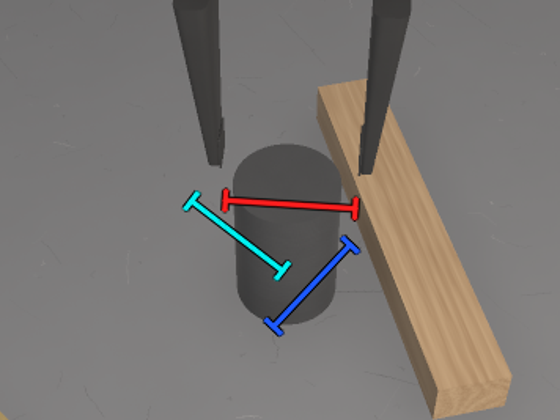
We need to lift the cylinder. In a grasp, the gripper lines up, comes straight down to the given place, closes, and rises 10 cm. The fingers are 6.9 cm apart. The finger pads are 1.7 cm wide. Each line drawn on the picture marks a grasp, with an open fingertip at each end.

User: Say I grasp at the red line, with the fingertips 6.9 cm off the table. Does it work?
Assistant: Yes
